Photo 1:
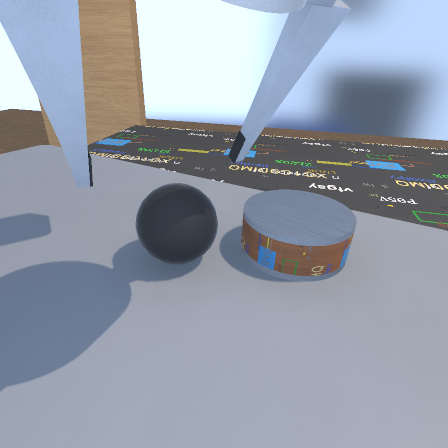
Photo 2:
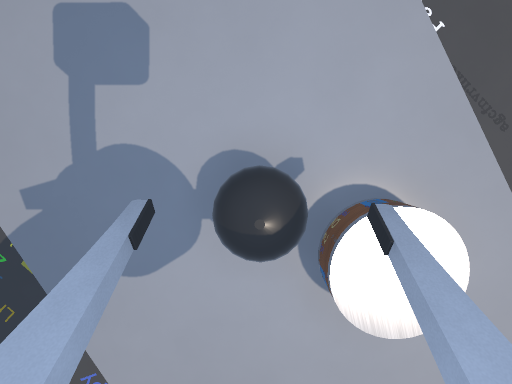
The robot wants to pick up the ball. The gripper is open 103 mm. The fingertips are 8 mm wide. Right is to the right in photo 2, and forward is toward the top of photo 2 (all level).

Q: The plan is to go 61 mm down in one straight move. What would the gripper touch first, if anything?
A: The can
